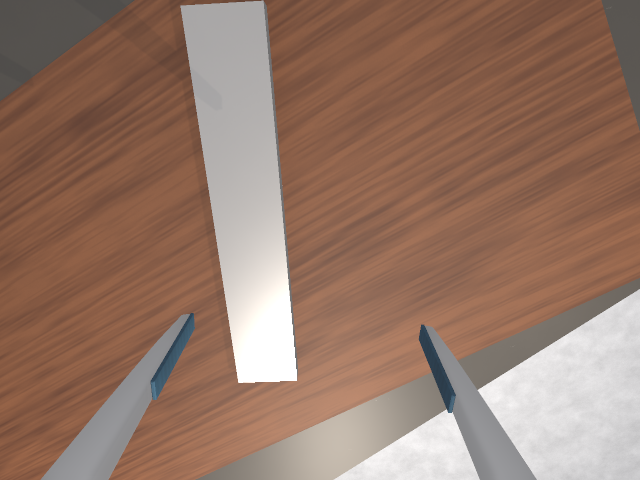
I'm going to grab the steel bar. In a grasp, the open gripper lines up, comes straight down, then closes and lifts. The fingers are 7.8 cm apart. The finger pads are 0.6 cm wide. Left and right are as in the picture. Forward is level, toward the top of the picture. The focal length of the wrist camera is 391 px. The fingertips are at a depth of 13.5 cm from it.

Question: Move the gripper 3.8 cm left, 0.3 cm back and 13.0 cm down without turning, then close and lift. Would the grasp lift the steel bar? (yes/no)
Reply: yes

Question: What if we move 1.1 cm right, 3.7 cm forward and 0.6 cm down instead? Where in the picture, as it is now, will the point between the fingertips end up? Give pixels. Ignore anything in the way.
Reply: (339, 220)

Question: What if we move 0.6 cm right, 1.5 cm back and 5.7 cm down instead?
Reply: (324, 288)

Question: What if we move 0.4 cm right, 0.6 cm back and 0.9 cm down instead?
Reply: (318, 327)
